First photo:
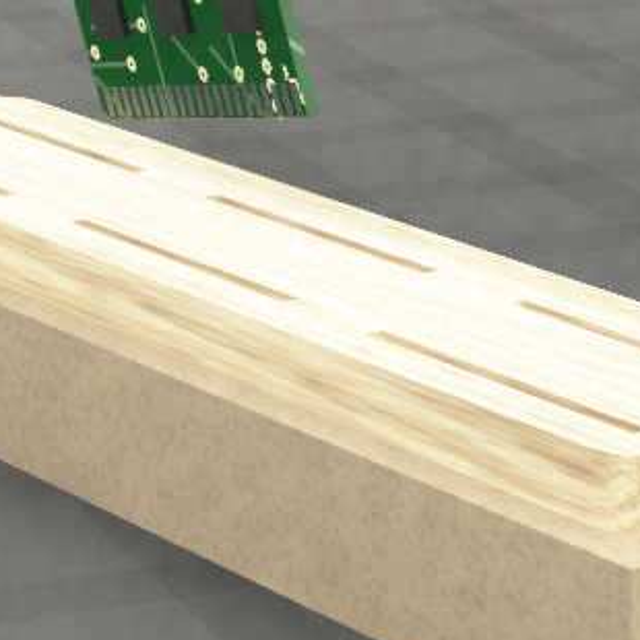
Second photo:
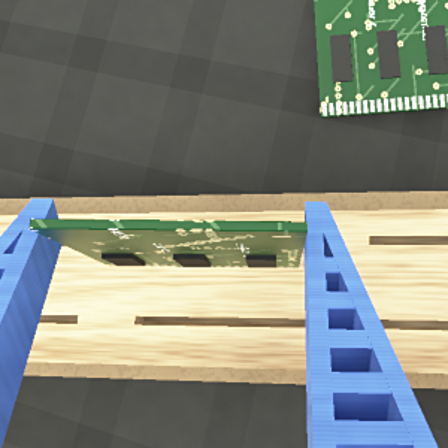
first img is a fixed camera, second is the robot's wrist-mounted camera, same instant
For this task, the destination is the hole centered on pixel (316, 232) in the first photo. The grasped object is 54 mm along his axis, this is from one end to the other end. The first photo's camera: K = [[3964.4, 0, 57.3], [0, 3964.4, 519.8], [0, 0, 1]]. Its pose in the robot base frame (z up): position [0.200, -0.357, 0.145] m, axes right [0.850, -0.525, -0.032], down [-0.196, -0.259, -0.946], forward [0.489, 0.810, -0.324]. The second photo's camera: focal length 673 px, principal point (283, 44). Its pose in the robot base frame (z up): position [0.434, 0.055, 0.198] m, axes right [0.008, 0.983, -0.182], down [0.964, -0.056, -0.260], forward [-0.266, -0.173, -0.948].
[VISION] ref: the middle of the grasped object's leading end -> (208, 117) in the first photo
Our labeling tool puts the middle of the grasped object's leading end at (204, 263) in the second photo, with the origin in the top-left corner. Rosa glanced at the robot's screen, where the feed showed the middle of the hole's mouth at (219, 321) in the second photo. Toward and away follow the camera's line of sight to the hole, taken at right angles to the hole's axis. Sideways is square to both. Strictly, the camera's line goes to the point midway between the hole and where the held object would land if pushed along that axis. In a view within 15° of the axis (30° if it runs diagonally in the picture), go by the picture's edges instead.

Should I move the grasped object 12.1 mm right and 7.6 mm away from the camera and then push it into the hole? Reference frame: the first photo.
No. Swing the grasped object's rear end 13° right and 4° towards the camera, pivoting on its leading end. Then make that move, and push it straight in.
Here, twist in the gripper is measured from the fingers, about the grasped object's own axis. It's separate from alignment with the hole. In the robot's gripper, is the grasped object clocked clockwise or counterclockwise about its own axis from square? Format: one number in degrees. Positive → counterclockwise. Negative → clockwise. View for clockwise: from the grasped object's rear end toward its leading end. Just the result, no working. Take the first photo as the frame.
0
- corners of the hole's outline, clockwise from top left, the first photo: (203, 196), (218, 194), (438, 270), (423, 273)
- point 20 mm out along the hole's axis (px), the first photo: (314, 61)
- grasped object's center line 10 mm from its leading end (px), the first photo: (186, 31)
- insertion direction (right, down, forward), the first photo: [0.03, 0.95, 0.32]
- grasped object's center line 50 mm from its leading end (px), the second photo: (171, 228)
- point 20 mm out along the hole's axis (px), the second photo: (194, 334)
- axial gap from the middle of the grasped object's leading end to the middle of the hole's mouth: 15.6 mm
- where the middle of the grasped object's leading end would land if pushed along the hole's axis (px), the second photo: (222, 260)
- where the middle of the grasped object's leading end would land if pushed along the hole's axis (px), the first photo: (211, 251)
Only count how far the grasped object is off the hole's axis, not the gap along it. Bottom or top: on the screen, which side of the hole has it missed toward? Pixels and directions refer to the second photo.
top
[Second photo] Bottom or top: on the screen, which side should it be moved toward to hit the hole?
bottom
